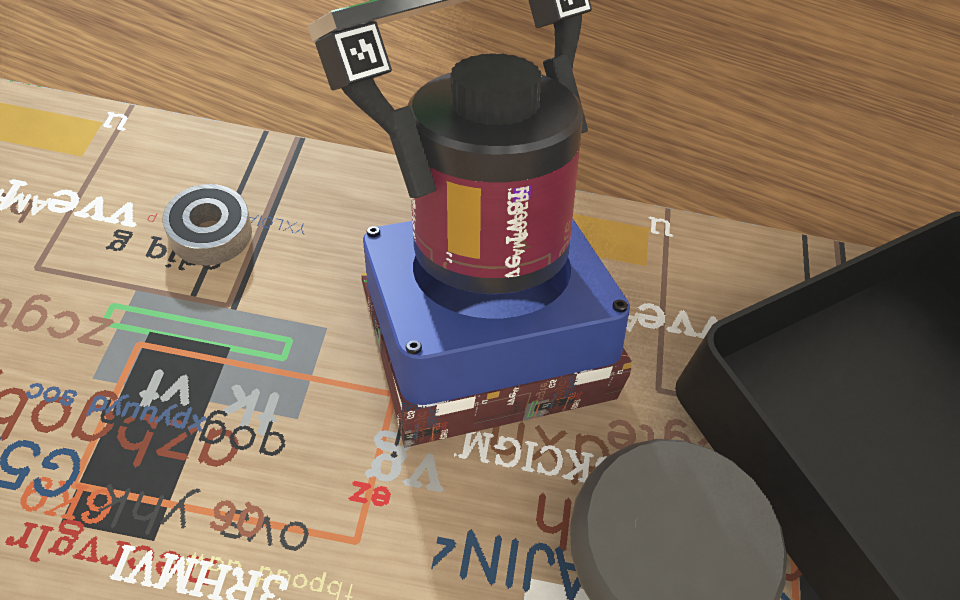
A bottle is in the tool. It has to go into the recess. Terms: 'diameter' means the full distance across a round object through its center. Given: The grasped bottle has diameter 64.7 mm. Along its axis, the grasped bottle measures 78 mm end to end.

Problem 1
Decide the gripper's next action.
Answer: It's lined up and straight, so slide it straight in.
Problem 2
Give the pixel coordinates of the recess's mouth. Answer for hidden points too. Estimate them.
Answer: (491, 265)
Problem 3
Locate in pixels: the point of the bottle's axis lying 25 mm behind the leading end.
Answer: (492, 197)
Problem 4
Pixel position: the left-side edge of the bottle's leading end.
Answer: (419, 245)
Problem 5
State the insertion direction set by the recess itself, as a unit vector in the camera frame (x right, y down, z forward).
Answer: [-0.01, 0.75, 0.66]
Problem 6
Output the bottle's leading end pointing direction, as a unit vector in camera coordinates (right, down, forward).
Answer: [-0.01, 0.76, 0.65]
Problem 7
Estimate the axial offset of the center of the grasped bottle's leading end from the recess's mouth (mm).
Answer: 9
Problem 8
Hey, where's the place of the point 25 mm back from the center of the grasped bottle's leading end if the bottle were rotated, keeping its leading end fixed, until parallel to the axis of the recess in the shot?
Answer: (492, 197)
